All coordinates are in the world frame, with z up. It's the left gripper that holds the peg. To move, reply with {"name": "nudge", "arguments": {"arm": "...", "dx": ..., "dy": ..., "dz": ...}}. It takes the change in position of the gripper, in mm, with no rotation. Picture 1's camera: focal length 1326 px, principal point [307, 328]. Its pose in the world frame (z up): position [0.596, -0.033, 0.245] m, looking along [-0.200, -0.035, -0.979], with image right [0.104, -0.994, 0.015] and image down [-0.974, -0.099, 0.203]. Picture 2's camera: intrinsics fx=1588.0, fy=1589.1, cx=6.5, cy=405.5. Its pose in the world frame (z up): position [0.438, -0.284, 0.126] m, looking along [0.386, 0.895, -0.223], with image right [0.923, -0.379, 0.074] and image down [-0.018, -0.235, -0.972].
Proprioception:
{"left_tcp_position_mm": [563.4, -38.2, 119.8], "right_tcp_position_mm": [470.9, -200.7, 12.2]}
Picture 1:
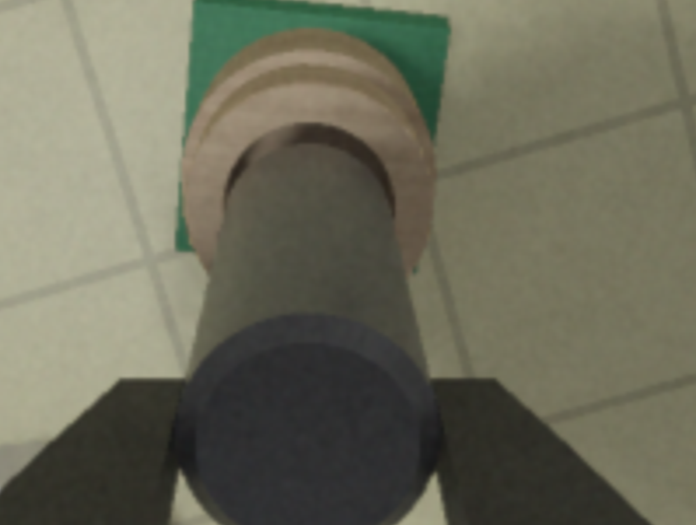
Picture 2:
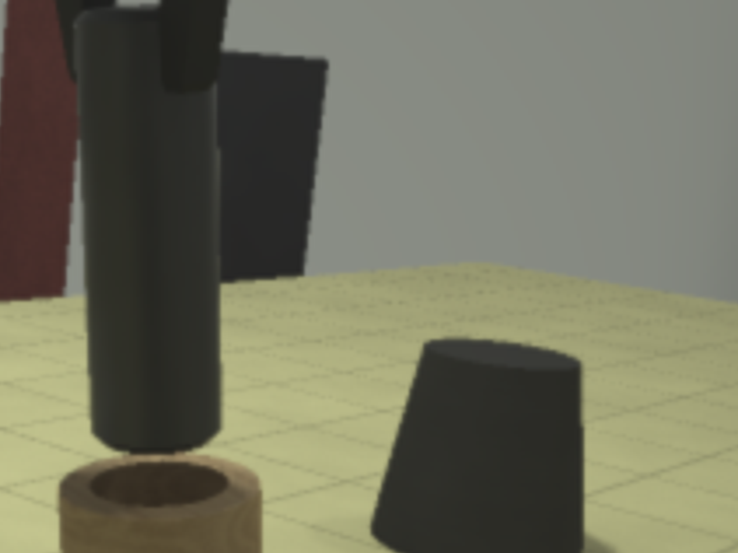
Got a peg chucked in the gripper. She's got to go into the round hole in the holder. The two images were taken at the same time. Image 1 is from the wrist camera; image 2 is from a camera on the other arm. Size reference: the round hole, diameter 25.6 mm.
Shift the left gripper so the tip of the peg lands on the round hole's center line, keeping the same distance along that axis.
{"name": "nudge", "arguments": {"arm": "left", "dx": 0.1, "dy": -0.2, "dz": 0.0}}
